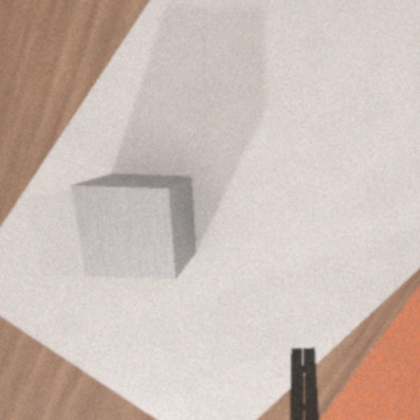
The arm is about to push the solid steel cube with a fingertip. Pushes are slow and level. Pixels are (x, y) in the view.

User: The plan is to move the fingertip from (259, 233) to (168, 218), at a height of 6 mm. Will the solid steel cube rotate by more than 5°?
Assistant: No.
